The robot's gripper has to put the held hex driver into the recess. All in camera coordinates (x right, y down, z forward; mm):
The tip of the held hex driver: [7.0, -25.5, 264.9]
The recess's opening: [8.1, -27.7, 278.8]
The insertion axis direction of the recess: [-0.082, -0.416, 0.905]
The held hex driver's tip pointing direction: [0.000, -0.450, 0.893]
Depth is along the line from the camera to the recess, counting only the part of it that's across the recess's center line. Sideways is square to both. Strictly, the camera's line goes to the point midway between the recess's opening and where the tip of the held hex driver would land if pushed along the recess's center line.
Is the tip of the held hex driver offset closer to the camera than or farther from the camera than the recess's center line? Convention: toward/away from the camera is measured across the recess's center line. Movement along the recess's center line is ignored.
Closer
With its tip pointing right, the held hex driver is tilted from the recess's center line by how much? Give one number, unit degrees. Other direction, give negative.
5
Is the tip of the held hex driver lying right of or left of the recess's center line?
Left
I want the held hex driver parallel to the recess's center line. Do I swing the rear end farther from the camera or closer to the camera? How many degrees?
0°
